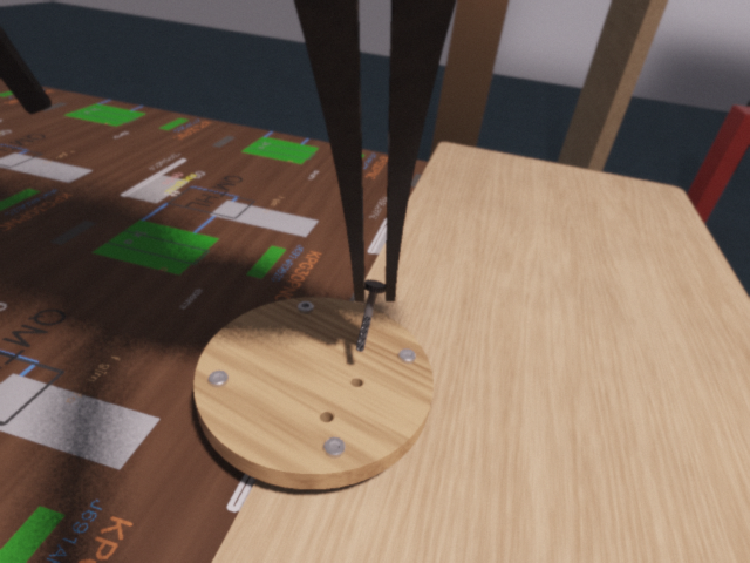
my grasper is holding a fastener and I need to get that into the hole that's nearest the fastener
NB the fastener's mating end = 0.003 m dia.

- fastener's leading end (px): (359, 349)
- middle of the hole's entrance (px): (356, 381)
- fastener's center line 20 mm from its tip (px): (372, 295)
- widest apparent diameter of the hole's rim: 12 px
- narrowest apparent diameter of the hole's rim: 9 px
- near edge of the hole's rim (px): (356, 385)

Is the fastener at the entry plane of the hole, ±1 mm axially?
no
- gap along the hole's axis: 10.6 mm
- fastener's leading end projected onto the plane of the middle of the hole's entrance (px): (357, 371)
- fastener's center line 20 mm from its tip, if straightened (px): (364, 303)

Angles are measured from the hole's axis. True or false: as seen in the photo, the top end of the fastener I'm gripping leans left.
False

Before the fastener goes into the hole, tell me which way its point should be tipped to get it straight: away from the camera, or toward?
Away

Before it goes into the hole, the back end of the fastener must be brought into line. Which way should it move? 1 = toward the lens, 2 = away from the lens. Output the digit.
1

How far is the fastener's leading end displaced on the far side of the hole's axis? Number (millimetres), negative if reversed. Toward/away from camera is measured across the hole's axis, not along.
4.5
